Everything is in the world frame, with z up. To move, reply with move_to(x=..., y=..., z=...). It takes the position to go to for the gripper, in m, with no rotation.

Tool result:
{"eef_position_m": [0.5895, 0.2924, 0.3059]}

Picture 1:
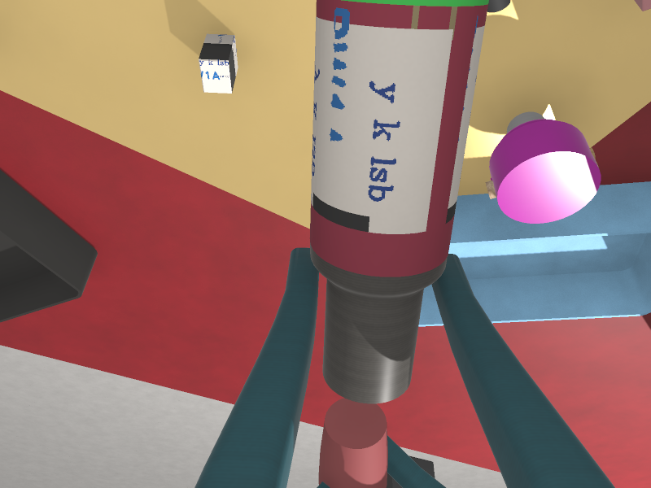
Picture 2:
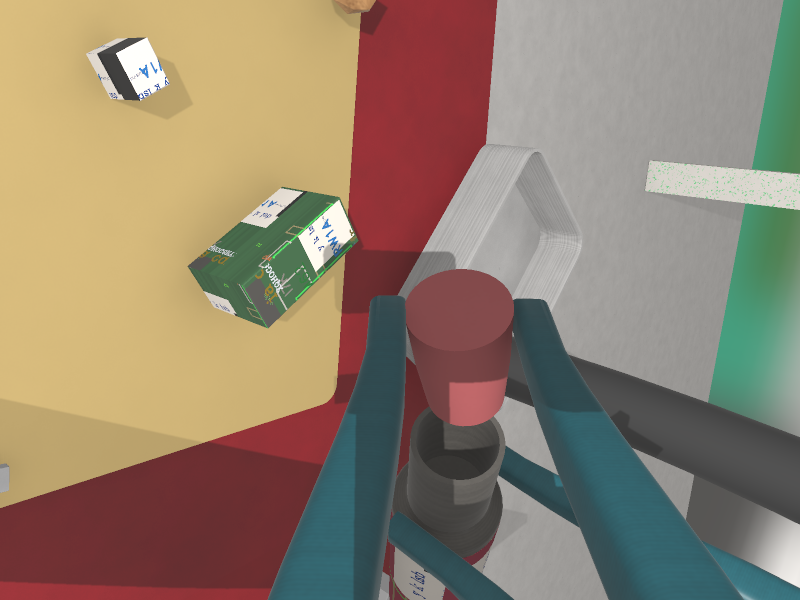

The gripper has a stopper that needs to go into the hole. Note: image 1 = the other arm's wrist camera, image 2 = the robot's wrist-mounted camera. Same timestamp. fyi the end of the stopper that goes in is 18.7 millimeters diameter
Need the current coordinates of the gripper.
[0.5895, 0.2924, 0.3059]
